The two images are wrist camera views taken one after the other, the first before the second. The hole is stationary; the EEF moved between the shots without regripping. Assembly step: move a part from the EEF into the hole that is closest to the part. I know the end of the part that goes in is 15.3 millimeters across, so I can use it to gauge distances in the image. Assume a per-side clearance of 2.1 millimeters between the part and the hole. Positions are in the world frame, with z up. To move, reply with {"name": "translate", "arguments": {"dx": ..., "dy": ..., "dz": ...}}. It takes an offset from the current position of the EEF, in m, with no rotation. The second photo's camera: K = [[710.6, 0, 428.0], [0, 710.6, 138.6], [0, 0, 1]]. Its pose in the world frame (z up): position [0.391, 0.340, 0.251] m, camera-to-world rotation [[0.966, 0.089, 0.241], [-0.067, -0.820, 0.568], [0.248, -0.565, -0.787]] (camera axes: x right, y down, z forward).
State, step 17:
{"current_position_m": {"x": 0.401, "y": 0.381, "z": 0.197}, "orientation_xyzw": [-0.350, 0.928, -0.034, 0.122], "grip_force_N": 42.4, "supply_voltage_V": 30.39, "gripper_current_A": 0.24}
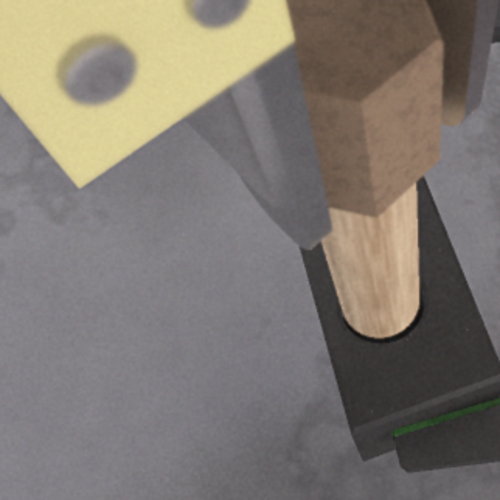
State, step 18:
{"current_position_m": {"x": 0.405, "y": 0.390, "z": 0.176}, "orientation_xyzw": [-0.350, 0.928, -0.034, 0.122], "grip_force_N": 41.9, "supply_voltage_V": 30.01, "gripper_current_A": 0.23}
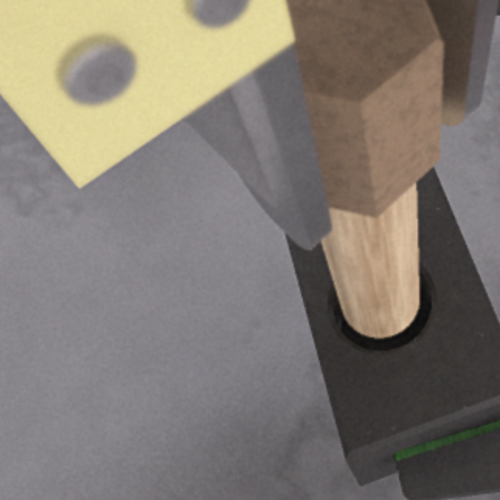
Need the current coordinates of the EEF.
{"x": 0.405, "y": 0.390, "z": 0.176}

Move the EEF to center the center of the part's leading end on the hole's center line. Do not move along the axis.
{"name": "translate", "arguments": {"dx": 0.000, "dy": 0.000, "dz": 0.000}}

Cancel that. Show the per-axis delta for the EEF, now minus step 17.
{"x": 0.004, "y": 0.009, "z": -0.021}

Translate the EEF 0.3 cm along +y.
{"name": "translate", "arguments": {"dx": 0.000, "dy": 0.003, "dz": 0.000}}
